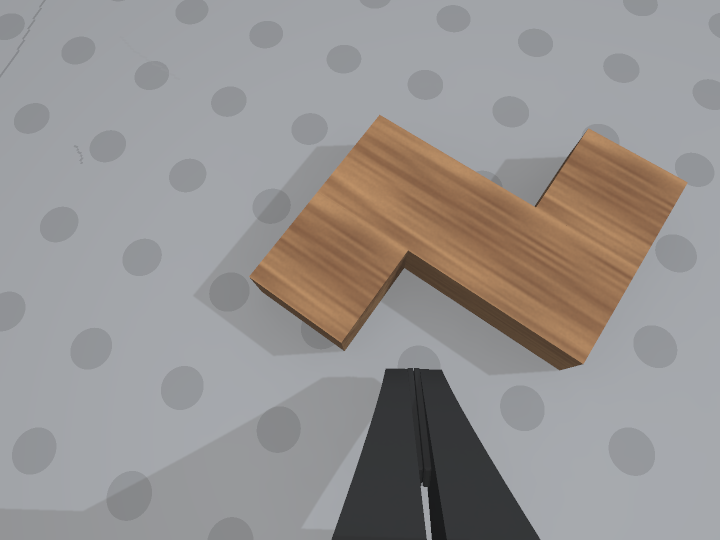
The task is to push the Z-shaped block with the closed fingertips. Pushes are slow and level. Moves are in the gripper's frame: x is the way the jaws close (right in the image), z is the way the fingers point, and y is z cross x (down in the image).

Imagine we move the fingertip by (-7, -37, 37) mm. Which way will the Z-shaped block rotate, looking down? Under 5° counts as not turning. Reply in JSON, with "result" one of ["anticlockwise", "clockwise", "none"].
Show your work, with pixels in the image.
The push goes from (412, 375) to (384, 183).
In the image, it goes mostly up.
The center of mass is at (467, 239). Projected to the push's height, it's at (469, 235).
The push's line passes left of the center of mass.
Pushing up, left of the center of mass, turns it clockwise.
Answer: {"result": "clockwise"}
